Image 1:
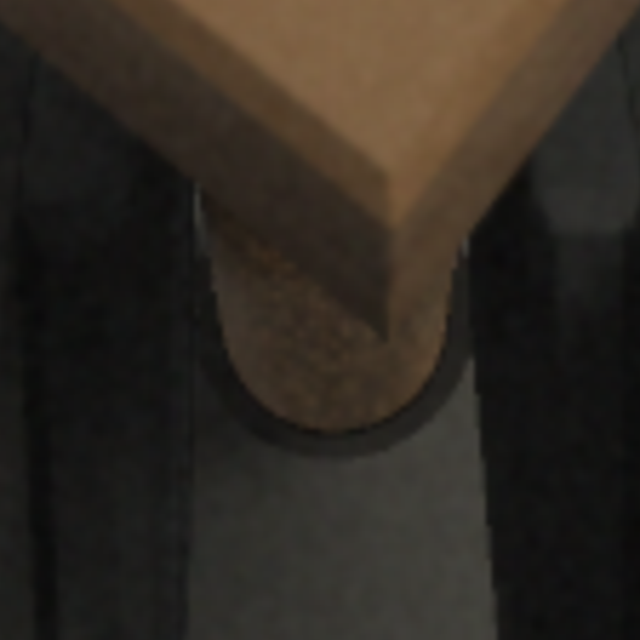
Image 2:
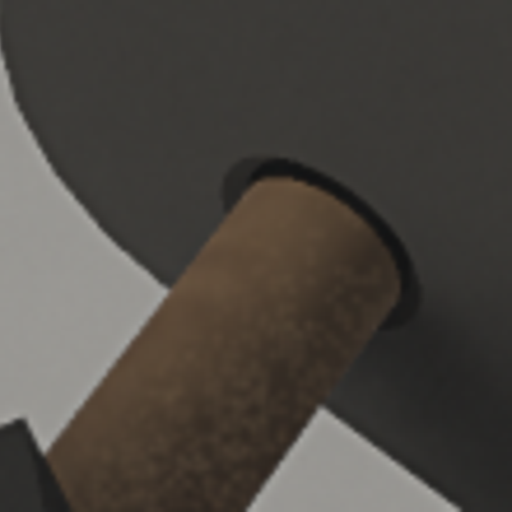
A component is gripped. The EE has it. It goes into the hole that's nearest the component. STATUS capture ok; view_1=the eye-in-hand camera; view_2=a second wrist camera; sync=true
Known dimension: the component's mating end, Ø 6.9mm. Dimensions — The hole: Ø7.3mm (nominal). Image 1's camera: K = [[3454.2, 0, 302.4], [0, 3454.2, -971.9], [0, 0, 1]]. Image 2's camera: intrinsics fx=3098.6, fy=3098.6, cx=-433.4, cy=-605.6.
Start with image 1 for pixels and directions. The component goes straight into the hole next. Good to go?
Yes. It's lined up and straight, so push it straight in.
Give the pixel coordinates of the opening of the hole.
(333, 307)
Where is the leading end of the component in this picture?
(333, 311)
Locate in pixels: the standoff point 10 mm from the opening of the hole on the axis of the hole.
(332, 240)
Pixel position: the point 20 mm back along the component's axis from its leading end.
(330, 168)
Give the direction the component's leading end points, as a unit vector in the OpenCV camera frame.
[0.01, 0.50, 0.86]
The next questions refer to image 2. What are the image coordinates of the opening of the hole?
(319, 243)
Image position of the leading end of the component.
(320, 246)
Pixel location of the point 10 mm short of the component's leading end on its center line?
(186, 426)
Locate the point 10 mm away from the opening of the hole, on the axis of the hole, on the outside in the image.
(185, 422)
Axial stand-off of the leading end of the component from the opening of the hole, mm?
0.2 mm
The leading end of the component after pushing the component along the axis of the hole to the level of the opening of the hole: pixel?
(322, 244)
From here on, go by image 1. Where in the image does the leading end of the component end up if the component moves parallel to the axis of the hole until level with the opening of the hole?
(333, 312)
